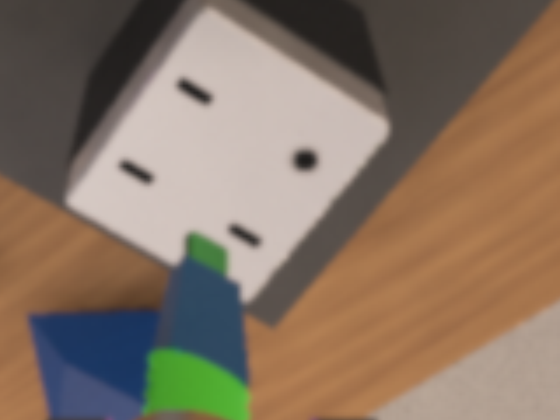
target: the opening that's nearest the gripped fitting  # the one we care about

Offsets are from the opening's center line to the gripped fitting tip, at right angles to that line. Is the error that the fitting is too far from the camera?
Yes
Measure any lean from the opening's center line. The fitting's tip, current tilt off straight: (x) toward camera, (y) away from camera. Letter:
x
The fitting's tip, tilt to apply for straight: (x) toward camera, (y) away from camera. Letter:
y
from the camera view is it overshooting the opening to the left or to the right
to the right
